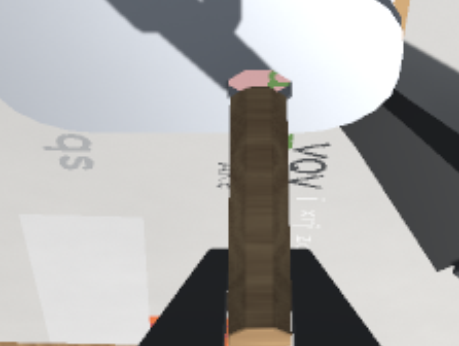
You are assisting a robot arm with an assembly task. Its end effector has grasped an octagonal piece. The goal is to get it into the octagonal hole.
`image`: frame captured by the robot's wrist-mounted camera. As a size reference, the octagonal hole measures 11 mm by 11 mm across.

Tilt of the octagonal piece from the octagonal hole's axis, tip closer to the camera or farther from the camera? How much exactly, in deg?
0.3° farther
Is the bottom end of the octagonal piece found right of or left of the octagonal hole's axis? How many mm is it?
0.1 mm left
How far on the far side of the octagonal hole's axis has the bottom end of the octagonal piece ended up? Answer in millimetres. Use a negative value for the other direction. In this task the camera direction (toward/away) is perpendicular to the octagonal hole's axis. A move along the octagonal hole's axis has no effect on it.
-0.2
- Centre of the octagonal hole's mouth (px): (259, 89)
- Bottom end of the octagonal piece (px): (258, 102)
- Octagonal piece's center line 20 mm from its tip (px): (259, 201)
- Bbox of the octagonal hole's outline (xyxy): [227, 71, 290, 107]
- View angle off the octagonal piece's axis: 55.5°
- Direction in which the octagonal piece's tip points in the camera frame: [0.00, -0.85, 0.52]
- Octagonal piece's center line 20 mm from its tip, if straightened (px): (258, 202)
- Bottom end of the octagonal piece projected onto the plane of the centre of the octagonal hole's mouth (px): (258, 89)
